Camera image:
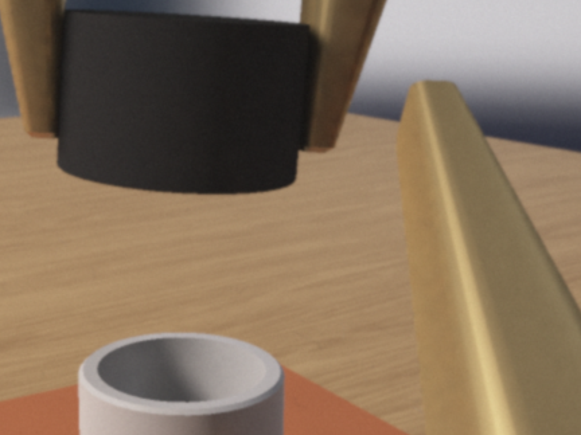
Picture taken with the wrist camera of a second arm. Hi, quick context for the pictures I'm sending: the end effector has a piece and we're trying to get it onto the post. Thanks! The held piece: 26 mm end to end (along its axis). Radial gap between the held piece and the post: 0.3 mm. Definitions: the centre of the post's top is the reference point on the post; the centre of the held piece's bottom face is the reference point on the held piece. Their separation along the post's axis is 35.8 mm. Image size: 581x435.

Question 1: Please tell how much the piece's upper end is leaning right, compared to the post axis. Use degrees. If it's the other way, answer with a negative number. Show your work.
Lower end at (176, 170)
20 mm back along its center line: (183, 54)
If it were straight, that would be at (175, 54)
The difference has a component of 7.9 px right
At about 5.94 px/mm, that's 7.9 / 5.94 = 1.3 mm
Its upper end leans asin(1.3 / 20) = 4° that way, so its lower end points left
=> +4
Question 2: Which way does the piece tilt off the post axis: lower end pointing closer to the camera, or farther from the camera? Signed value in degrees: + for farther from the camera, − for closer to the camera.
-2
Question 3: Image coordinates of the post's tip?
(181, 367)
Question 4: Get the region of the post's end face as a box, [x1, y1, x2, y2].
[83, 332, 279, 409]
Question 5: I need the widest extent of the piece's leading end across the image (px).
239
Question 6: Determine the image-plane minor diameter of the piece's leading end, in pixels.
42
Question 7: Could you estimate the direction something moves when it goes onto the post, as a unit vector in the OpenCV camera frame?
[0.01, 0.98, 0.20]
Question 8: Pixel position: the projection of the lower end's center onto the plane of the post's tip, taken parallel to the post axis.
(176, 365)
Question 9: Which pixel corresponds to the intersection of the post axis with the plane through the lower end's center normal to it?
(181, 171)
